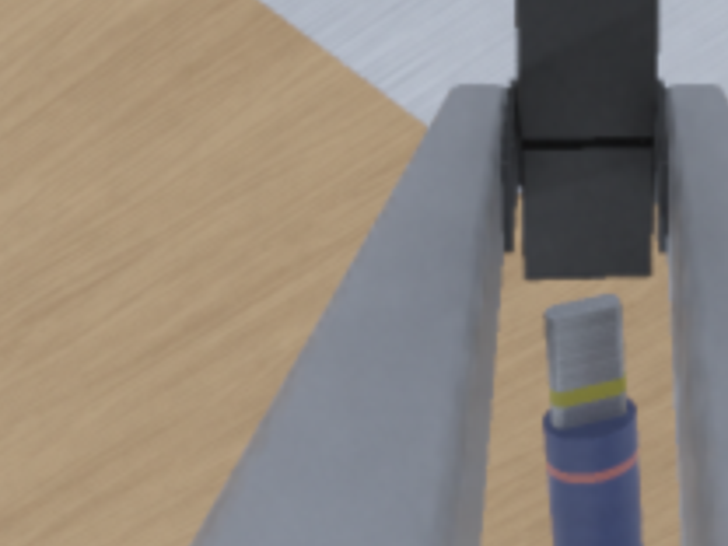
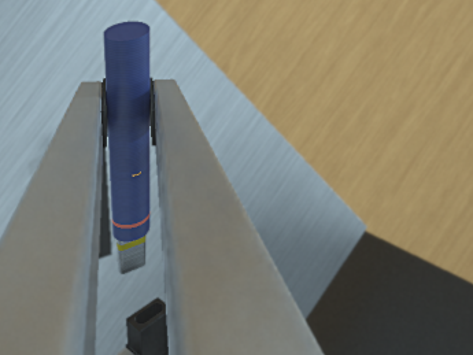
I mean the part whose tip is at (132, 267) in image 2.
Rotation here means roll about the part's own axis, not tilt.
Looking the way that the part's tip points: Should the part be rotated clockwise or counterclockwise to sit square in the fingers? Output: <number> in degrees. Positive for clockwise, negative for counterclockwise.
+26
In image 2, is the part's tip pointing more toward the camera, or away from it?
Away
